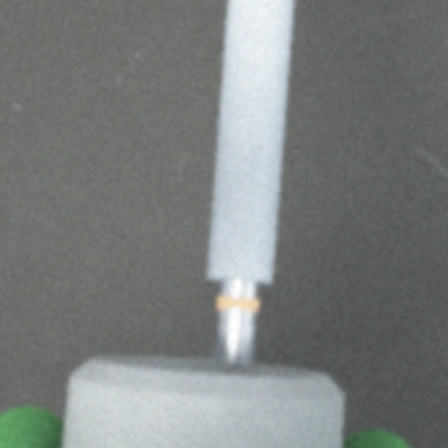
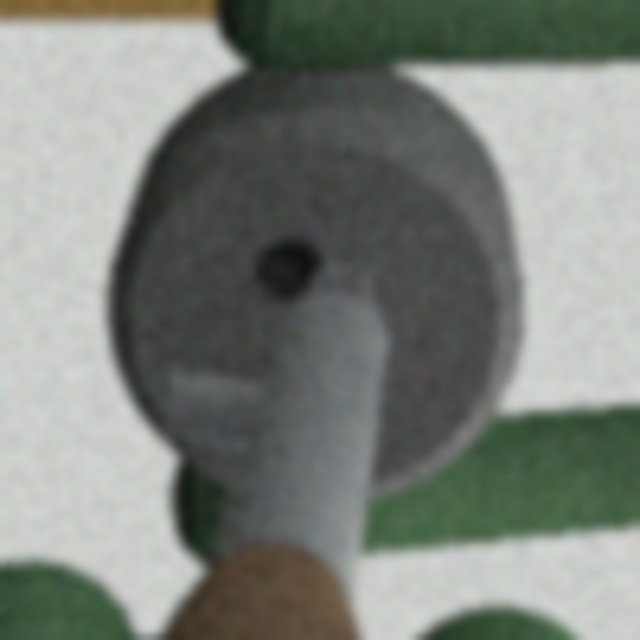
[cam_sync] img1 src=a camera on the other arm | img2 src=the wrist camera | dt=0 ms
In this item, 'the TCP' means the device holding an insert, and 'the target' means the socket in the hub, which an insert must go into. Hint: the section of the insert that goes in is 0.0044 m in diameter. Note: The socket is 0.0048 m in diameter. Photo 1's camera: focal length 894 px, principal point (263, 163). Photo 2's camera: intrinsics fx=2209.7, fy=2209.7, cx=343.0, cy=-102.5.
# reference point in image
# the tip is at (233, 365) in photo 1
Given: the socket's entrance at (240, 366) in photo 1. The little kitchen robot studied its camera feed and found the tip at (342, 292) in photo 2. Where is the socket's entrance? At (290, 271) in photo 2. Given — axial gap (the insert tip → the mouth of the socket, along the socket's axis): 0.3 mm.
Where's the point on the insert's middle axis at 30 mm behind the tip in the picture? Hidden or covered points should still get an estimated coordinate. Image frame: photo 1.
(253, 94)
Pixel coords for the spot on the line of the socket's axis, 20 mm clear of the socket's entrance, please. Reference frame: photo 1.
(254, 186)
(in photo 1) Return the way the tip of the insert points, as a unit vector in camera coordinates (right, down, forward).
[-0.07, 0.97, -0.23]
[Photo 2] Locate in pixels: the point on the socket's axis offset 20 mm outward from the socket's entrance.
(277, 393)
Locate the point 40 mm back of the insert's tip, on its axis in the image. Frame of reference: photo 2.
(280, 579)
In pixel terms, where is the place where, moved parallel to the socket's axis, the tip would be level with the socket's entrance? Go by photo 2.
(342, 290)
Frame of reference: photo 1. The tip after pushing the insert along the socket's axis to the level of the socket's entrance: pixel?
(232, 368)
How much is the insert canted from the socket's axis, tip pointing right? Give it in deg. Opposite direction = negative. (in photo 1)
0
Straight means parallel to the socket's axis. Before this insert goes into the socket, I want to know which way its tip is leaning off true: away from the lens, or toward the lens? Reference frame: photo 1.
Toward the lens
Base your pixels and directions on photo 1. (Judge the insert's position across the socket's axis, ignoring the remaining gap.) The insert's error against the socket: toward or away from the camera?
Toward
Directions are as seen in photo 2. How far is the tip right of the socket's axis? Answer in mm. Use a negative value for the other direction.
3.6
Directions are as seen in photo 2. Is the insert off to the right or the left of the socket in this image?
The right
